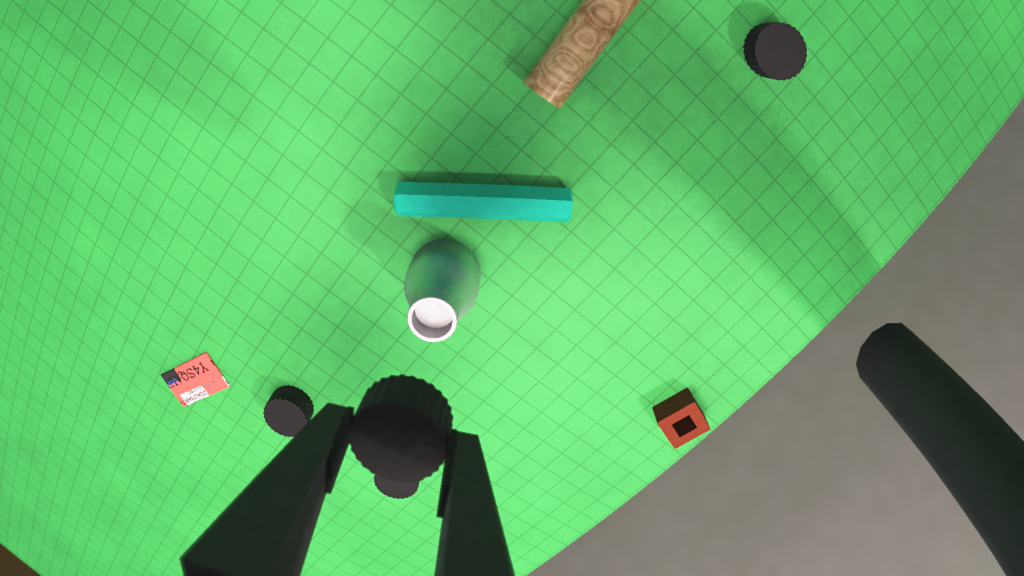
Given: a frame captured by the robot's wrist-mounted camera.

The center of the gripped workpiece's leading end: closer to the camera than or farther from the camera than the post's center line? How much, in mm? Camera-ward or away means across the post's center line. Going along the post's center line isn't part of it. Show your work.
Leading end at (406, 415), post at (431, 320)
Gap along the axis ≈ 89.1 mm
Pushed straight on, it lands at (438, 297)
Its miss has a component of 24.2 px closer to the camera
Scale that way ≈ 1.96 px/mm
Offset = 24.2 / 1.96 = 12.3 mm
Answer: 12.3 mm closer

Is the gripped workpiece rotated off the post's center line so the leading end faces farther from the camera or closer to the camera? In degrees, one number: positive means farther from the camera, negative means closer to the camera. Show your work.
Leading end at (406, 415)
10 mm back along its center line: (400, 433)
If it were straight, that would be at (401, 434)
The difference has a component of 0.9 px closer to the camera
At about 2.52 px/mm, that's 0.9 / 2.52 = 0.4 mm
Its rear end leans asin(0.4 / 10) = 2° that way, so its leading end points farther from the camera
Answer: 2

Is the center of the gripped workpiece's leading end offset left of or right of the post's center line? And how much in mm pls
0.0 mm

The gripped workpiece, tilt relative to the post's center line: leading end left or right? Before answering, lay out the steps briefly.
Leading end at (406, 415)
10 mm back along its center line: (400, 433)
If it were straight, that would be at (401, 434)
The difference has a component of 1.6 px left
At about 3.31 px/mm, that's 1.6 / 3.31 = 0.5 mm
Its rear end leans asin(0.5 / 10) = 3° that way, so its leading end points right
Answer: right

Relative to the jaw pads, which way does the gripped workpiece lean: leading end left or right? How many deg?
3° right

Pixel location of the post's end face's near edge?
(437, 299)

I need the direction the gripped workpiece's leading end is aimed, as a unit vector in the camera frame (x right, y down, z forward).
[0.04, -0.36, 0.93]

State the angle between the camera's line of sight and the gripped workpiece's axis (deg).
36

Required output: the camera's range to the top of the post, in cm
26.9 cm

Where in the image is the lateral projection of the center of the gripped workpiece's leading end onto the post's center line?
(399, 443)
